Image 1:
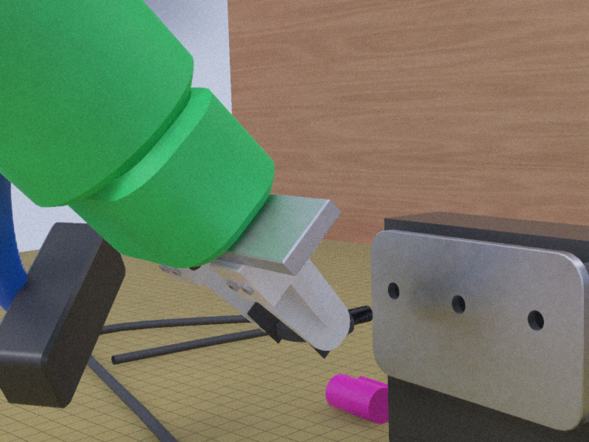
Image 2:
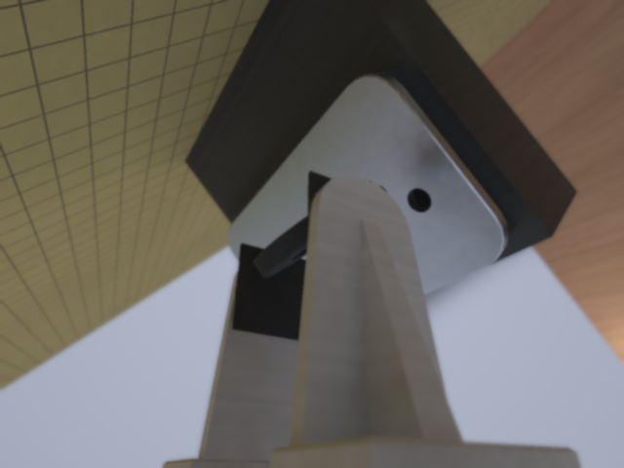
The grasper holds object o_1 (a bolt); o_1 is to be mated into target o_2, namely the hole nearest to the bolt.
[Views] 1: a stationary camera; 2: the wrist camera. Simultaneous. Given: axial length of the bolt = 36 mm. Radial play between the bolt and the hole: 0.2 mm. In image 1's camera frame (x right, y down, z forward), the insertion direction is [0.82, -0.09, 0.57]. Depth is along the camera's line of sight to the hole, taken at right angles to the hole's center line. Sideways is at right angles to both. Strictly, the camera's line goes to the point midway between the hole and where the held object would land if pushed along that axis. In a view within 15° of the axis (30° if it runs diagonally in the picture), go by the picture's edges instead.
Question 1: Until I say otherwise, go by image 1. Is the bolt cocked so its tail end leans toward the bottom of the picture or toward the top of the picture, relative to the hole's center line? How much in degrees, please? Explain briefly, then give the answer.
Tip at [368, 313]
30 mm back along its center line: [296, 330]
If it were straight, that would be at [299, 326]
The difference has a component of 3.5 px toward the bottom of the picture
At about 2.98 px/mm, that's 3.5 / 2.98 = 1.2 mm
Its tail end leans asin(1.2 / 30) = 2° that way, so its tip points toward the top of the picture
So: Down, 2°
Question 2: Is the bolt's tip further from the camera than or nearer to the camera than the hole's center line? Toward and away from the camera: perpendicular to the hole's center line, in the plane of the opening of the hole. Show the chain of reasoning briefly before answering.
Image 1: tip at [368, 313], hole at [393, 291]
Image 2: tip at [378, 197], hole at [419, 200]
Let g be the gap along the axis, d the offset away from image 1's camera, and s the offset downward in image 1
s ≈ 6.2 mm
In image 1 it looks 10.1 mm out along the axis: 0.77 g + 0.64 d - 0.01 s = 10.1
In image 2 it looks 6.2 mm out along the axis: 0.57 g - 0.81 d + 0.16 s = 6.2
Solving: g = 11.7 mm, d = 1.8 mm
So: Further
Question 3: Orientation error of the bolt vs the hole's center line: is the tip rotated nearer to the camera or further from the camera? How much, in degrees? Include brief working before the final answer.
Tip at [368, 313]
30 mm back along its center line: [296, 330]
If it were straight, that would be at [299, 326]
The difference has a component of 4.5 px further from the camera
At about 1.65 px/mm, that's 4.5 / 1.65 = 2.7 mm
Its tail end leans asin(2.7 / 30) = 5° that way, so its tip points nearer to the camera
So: Nearer, 5°
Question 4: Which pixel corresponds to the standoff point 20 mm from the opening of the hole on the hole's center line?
[350, 298]
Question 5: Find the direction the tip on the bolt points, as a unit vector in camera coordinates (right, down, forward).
[0.86, -0.15, 0.50]
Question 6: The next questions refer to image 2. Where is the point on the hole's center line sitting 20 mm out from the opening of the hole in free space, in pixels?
[376, 235]
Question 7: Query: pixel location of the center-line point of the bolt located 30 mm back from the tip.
[292, 245]
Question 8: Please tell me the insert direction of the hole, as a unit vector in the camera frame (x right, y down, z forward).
[0.61, -0.42, 0.67]
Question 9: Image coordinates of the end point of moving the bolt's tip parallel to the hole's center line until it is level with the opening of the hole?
[403, 179]
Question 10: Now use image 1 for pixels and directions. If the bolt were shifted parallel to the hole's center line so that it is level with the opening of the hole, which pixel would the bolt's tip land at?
[393, 308]
